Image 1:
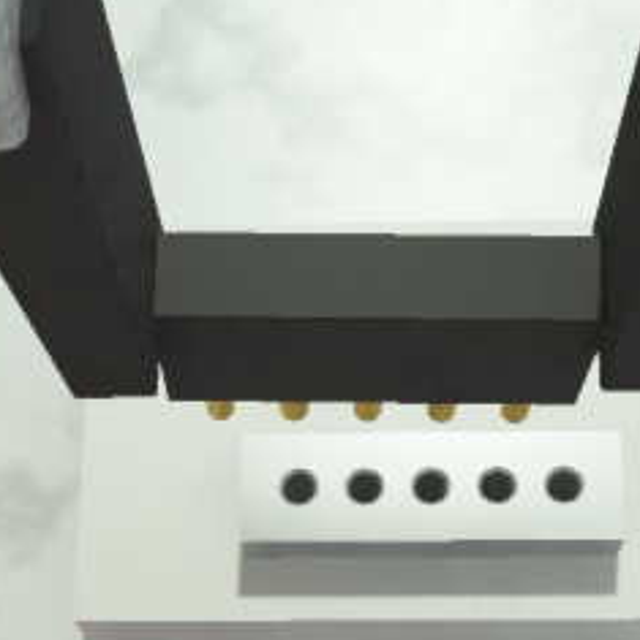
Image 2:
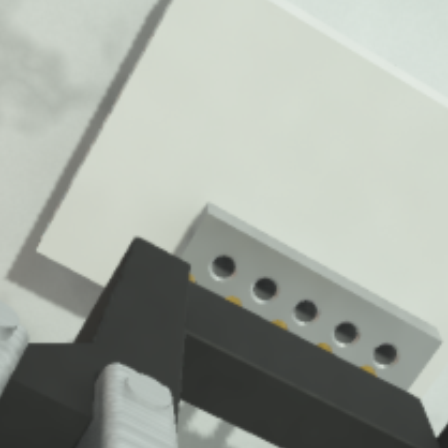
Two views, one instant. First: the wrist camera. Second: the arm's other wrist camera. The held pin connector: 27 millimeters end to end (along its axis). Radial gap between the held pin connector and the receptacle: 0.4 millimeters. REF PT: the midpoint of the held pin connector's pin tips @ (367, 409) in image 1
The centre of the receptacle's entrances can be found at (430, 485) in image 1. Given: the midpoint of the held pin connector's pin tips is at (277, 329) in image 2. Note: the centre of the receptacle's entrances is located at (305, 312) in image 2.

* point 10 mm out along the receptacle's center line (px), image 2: (310, 337)
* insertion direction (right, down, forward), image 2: [0.00, -0.38, 0.92]
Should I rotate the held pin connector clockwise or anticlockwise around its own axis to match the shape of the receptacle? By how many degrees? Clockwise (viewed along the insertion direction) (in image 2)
0 deg
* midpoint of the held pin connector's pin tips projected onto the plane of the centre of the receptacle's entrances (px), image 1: (368, 474)
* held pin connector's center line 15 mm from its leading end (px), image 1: (373, 341)
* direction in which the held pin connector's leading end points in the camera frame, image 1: [0.00, 0.26, 0.97]
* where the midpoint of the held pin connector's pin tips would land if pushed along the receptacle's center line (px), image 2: (272, 284)
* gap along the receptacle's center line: 18 mm
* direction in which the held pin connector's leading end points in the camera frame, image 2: [-0.04, -0.41, 0.91]
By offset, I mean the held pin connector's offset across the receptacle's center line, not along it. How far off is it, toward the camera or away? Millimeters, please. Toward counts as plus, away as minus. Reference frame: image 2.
+6 mm
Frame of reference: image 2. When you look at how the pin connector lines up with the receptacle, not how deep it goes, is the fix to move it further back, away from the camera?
Yes
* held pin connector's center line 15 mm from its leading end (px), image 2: (286, 376)
